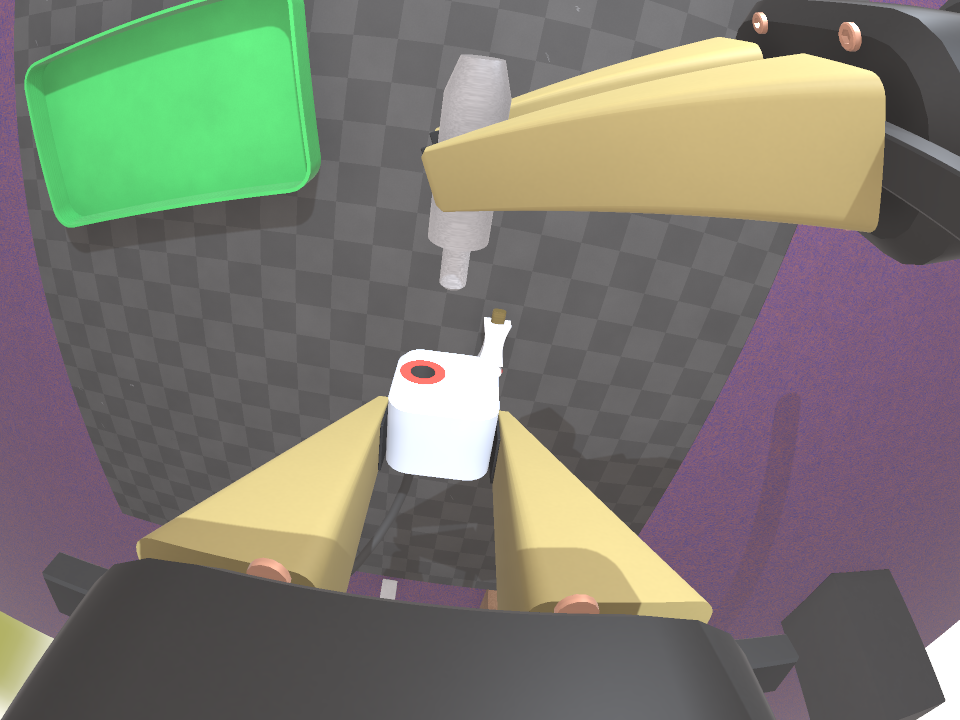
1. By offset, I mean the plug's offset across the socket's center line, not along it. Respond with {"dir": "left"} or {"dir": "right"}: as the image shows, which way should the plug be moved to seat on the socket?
{"dir": "left"}
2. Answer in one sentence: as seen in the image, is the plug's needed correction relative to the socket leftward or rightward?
Its needed correction is leftward.
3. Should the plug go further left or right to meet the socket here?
left
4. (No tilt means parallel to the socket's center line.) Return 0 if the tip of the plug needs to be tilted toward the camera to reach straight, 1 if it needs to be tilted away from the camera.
0
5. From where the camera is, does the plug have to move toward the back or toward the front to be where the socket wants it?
back
